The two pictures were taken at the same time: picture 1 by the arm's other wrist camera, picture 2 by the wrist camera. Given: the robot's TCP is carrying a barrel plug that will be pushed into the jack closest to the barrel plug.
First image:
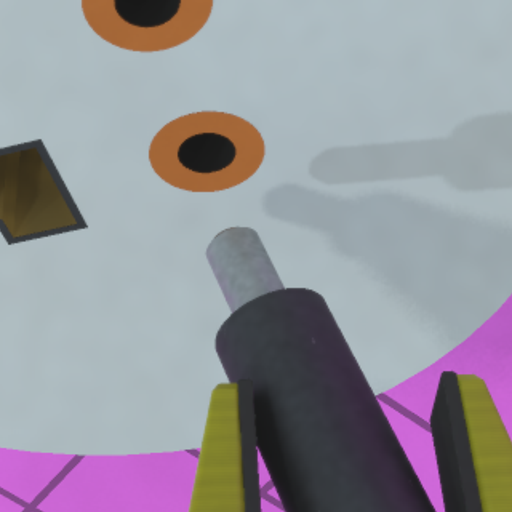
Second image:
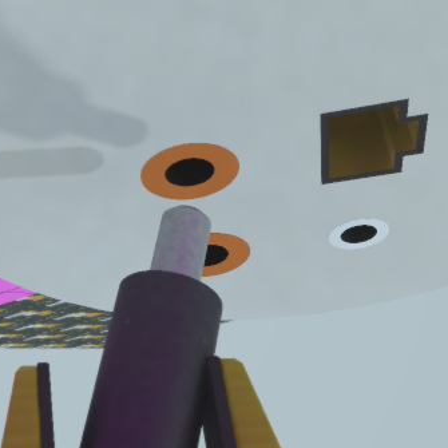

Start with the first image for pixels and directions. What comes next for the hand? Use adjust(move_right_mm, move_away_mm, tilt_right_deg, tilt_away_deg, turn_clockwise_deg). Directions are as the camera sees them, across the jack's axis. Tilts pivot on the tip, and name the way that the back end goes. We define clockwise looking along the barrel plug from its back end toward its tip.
adjust(-1.6, -3.7, -17, -1, 0)
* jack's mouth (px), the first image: (206, 153)
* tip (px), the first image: (229, 240)
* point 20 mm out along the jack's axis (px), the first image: (218, 314)
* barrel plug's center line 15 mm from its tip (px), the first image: (287, 362)
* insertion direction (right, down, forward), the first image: [-0.02, -0.73, 0.68]
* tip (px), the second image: (187, 215)
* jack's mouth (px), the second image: (189, 172)
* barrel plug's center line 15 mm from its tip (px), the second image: (163, 331)
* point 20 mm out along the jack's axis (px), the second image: (211, 321)
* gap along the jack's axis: 9 mm
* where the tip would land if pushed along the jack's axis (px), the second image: (178, 154)
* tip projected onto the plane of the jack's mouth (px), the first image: (224, 176)
